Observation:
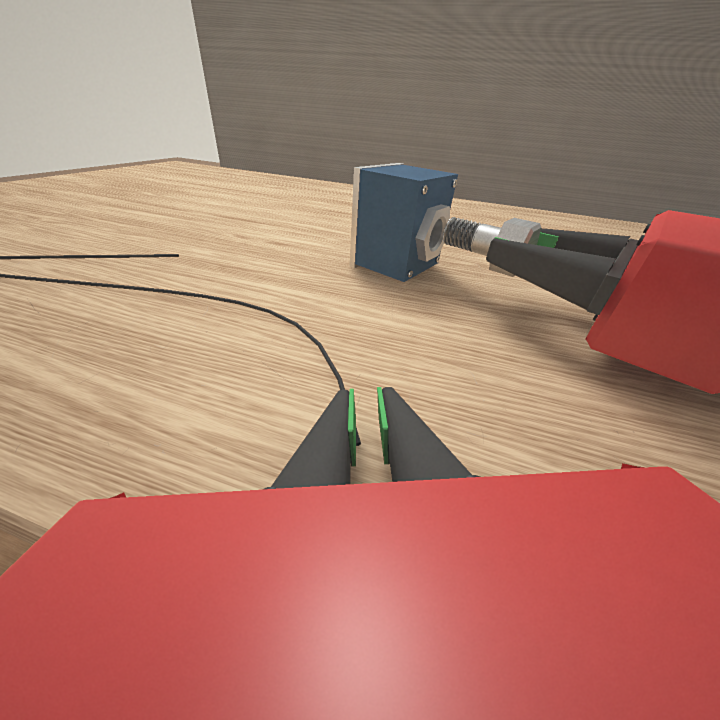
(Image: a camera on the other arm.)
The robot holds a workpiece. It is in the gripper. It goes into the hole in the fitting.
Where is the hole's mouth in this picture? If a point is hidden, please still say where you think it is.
[437, 234]
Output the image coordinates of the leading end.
[449, 230]
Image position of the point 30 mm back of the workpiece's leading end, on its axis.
[488, 240]
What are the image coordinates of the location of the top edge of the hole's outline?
[442, 219]
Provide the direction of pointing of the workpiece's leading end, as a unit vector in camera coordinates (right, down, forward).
[-0.75, -0.43, 0.49]
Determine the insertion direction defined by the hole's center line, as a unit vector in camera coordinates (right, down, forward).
[-0.78, -0.43, 0.46]
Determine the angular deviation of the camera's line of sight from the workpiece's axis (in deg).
66°
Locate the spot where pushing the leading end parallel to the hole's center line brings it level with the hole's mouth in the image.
[441, 228]
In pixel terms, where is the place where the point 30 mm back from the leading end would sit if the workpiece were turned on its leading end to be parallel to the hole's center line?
[488, 240]
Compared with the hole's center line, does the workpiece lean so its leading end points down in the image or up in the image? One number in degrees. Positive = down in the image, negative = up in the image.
0
